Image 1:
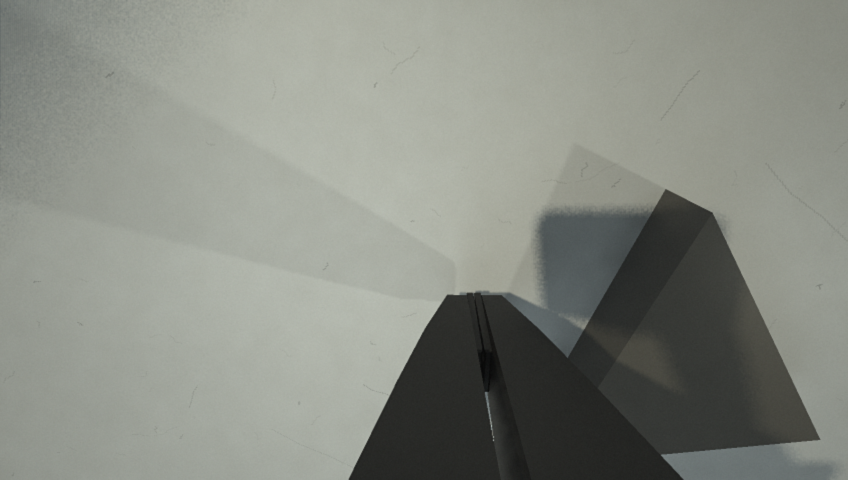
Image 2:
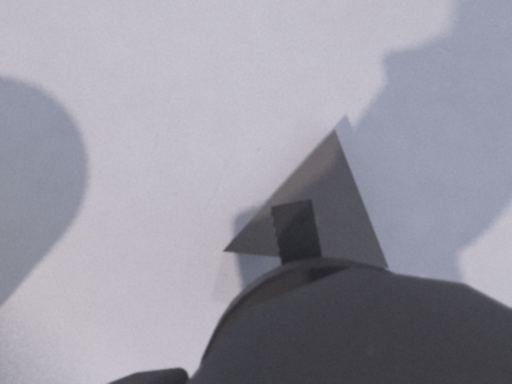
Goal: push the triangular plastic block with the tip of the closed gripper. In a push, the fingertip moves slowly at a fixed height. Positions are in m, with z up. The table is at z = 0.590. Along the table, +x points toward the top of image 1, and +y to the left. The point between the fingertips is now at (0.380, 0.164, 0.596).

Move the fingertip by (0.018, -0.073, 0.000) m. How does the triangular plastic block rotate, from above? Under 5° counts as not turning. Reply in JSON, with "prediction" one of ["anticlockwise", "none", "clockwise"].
{"prediction": "clockwise"}

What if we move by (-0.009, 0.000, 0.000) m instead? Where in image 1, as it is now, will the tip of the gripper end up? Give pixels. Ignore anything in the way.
(470, 339)

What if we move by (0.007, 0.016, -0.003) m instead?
(408, 279)

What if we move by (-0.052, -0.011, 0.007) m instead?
(503, 477)

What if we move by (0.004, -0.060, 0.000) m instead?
(728, 300)

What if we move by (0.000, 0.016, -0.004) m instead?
(409, 301)
